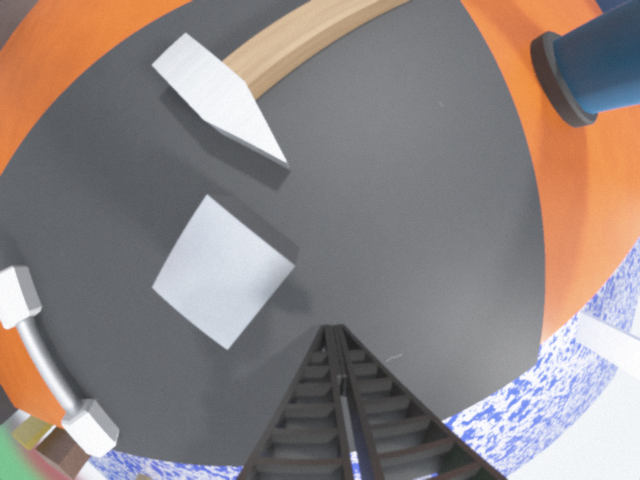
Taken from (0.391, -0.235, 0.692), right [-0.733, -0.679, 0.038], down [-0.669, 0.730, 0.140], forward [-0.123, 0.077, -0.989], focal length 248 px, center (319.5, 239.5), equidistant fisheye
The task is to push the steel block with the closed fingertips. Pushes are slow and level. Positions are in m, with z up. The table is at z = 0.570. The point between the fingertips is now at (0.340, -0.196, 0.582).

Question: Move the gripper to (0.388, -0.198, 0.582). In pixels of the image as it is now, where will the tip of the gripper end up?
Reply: (259, 269)

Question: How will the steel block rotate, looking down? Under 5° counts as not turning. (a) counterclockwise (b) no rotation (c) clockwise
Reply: a

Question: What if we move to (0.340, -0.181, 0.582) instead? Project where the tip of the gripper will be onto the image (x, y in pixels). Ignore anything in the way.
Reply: (312, 352)
